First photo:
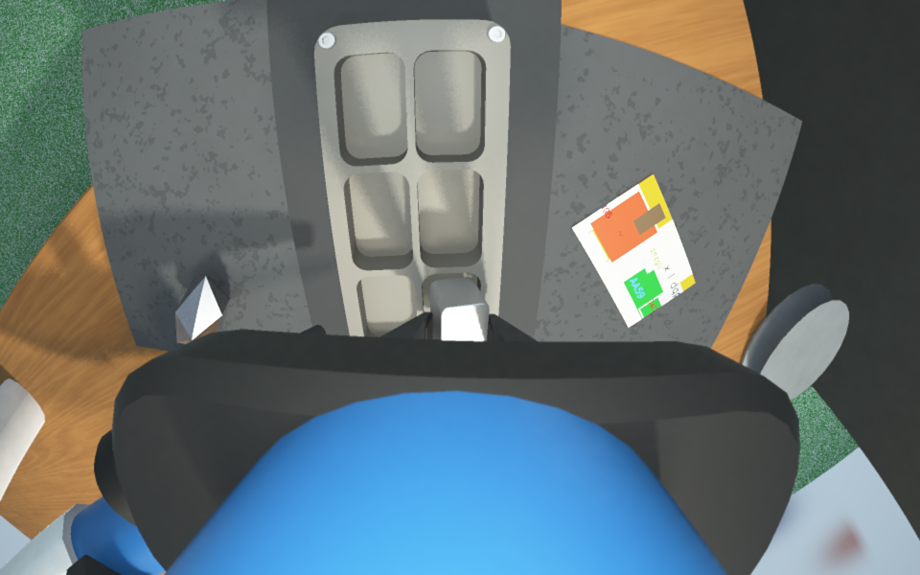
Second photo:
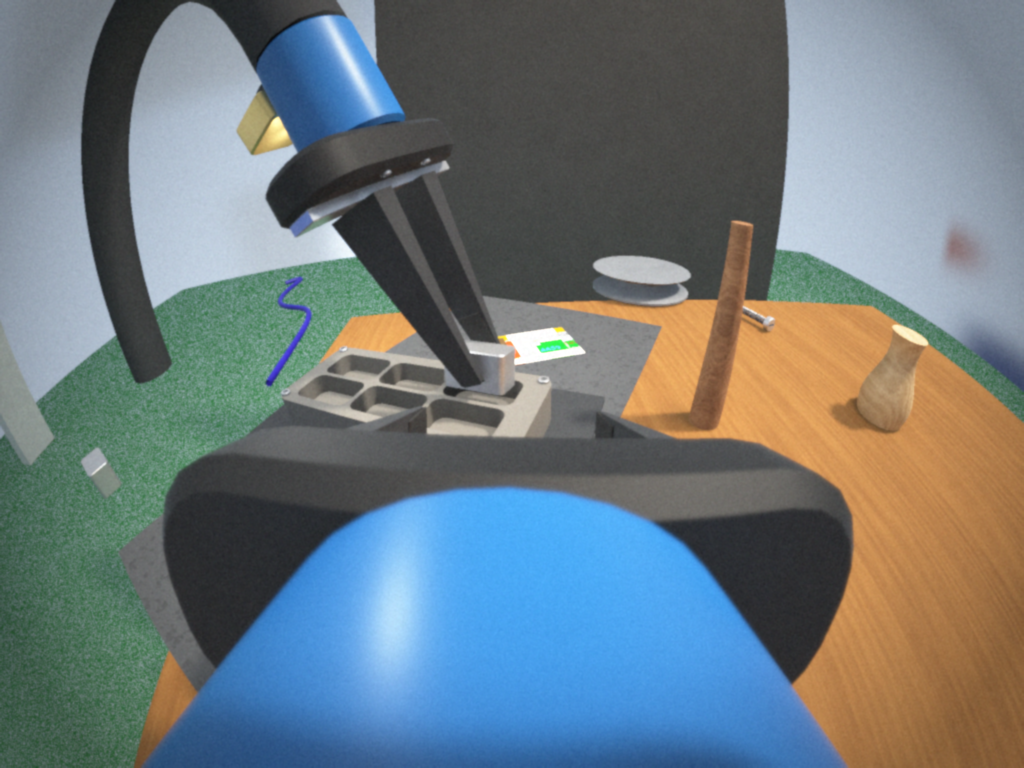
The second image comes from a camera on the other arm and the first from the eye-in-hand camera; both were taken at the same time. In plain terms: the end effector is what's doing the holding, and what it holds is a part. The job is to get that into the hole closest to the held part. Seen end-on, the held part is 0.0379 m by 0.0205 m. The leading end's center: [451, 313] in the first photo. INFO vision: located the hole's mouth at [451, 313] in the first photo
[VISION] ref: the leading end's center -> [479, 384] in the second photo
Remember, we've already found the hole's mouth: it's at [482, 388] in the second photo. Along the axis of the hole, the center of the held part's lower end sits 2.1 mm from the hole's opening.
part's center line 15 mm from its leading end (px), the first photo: [459, 331]
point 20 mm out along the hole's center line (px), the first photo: [454, 340]
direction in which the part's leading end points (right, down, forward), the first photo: [-0.26, -0.50, 0.83]
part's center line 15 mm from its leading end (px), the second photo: [479, 360]
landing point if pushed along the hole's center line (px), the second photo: [479, 387]
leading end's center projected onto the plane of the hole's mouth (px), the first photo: [451, 310]

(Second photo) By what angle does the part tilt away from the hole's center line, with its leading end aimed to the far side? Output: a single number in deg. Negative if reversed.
-10

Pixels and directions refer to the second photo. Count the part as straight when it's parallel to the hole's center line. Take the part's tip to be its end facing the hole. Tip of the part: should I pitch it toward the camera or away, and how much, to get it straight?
Away, 10°

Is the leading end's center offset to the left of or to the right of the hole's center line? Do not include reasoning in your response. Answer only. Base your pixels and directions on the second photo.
left

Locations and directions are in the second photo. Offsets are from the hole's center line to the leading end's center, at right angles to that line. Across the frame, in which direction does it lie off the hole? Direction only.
left

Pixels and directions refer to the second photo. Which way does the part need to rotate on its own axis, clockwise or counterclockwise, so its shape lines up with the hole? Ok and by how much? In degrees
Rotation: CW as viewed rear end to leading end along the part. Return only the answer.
counterclockwise, 1°

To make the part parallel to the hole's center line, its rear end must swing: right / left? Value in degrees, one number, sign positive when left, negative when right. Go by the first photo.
10
